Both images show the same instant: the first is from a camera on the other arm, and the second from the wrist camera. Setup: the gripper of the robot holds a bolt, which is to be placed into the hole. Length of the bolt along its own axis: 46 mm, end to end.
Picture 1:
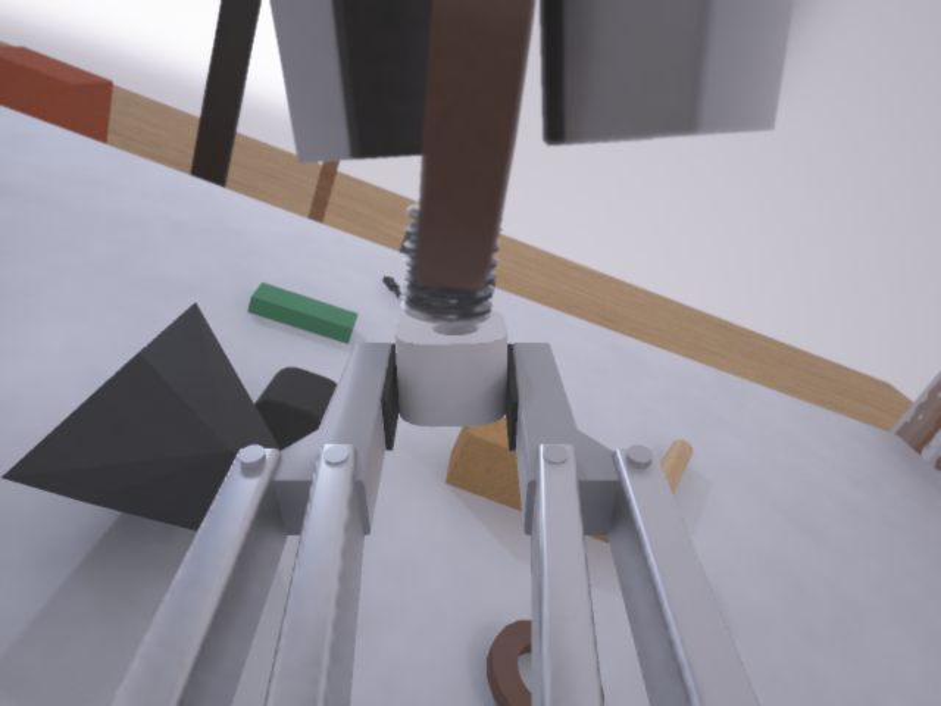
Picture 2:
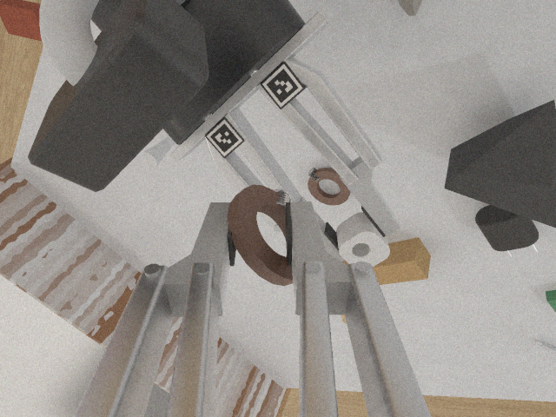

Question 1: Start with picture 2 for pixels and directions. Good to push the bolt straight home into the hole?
No. Tilt the bolt's tail end 5° to the right and 5° nearer to the camera, pivoting on its tip. Shift the bolt 38.5 mm to the right and 57.1 mm further from the camera. Then guide it straight in.
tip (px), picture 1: [445, 312]
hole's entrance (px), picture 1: [455, 327]
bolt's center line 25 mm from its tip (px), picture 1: [471, 51]
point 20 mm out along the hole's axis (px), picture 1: [454, 240]
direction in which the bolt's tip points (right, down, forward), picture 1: [-0.11, 0.93, 0.35]
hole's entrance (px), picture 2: [361, 250]
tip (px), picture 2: [280, 197]
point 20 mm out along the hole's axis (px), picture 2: [366, 274]
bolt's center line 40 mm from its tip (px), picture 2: [266, 261]
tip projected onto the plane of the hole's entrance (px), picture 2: [282, 171]
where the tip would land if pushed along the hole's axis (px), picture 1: [450, 511]
